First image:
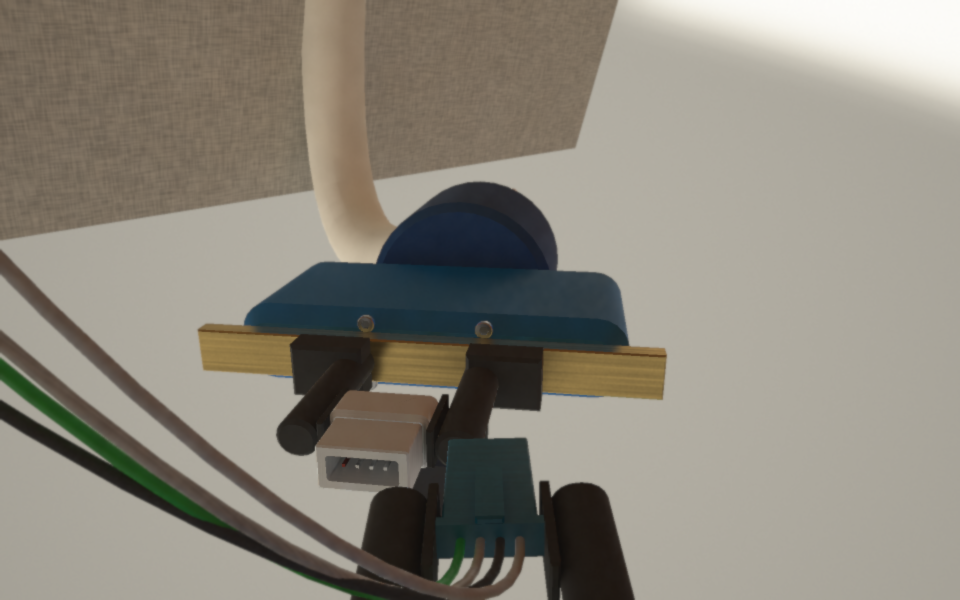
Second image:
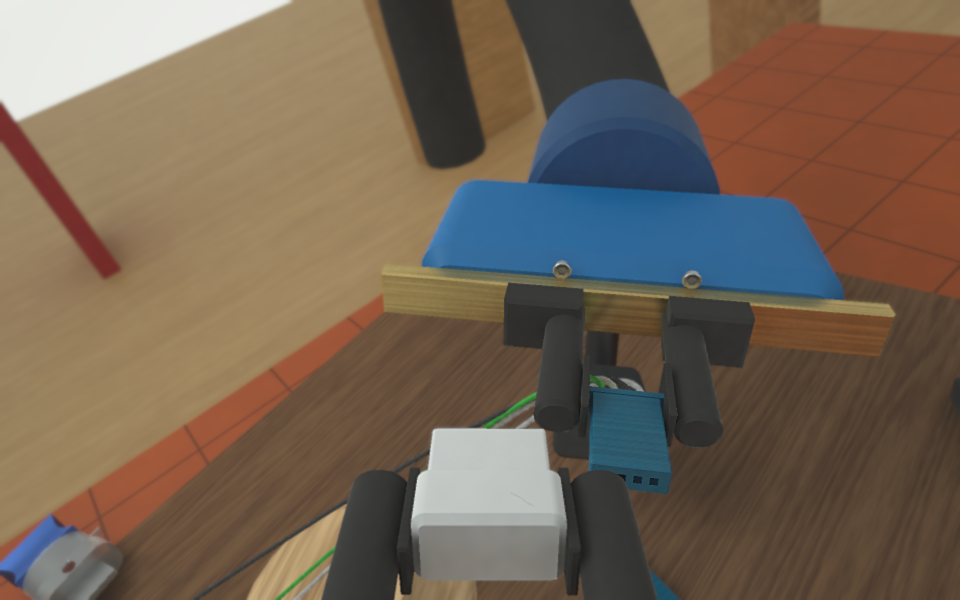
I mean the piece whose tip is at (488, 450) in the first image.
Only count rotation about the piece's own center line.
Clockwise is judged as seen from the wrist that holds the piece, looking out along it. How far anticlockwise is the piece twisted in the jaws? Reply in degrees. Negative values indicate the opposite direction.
0
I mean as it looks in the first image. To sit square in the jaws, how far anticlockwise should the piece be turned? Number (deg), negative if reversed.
0
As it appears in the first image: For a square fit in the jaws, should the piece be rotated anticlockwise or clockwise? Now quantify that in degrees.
0 degrees
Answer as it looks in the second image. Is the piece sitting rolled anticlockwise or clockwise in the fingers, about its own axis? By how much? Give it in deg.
0 degrees
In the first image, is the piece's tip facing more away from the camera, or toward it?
away
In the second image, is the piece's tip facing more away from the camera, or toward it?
toward
